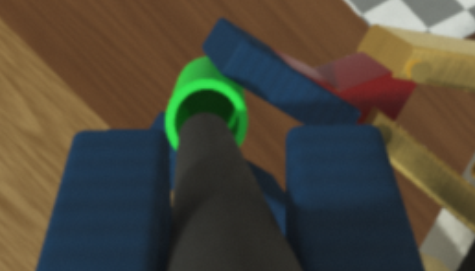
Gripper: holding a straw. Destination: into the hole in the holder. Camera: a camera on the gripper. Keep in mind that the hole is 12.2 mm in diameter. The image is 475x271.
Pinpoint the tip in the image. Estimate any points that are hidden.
x=205, y=141
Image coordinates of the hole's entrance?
x=206, y=121
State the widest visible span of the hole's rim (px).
67 px
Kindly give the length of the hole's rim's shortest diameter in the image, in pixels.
65 px
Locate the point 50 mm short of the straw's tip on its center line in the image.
x=214, y=189
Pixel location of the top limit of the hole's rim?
x=206, y=88
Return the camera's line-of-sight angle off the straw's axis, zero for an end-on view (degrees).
6.4 deg
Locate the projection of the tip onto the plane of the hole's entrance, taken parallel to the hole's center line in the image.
x=205, y=135
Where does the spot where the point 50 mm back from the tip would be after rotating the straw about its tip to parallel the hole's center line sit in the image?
x=195, y=236
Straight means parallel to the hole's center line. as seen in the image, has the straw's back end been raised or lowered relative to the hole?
it's been raised.
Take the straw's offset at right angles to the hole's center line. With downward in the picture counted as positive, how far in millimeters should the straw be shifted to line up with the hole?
-2.4 mm
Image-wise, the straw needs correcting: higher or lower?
Higher
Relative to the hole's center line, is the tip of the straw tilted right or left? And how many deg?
left, 2.6 deg
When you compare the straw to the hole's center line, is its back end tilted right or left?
right
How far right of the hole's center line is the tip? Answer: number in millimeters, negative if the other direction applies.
-0.2
